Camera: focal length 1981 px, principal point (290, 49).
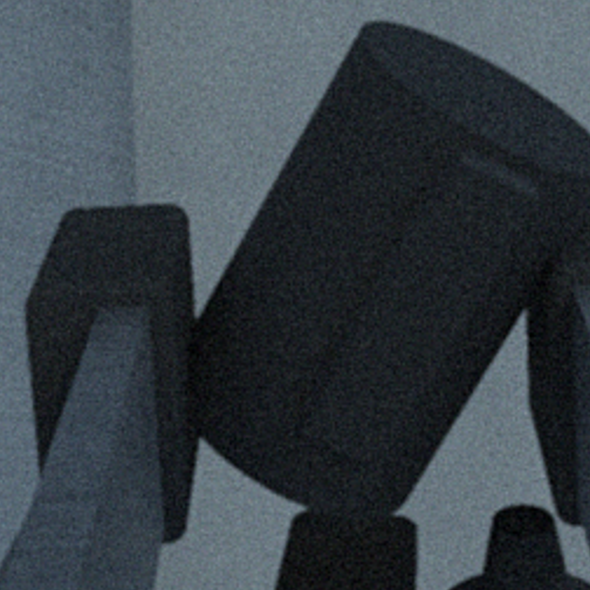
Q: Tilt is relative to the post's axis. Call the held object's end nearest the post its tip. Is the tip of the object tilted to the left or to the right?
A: The tip is tilted to the left.
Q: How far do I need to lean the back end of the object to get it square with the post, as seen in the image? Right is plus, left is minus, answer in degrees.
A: -31°
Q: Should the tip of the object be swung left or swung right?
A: It should be swung right.
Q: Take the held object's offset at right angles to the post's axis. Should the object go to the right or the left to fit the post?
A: It should go to the right.
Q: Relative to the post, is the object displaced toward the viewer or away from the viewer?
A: Away from the viewer
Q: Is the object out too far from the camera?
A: Yes
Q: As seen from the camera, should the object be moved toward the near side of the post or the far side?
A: near
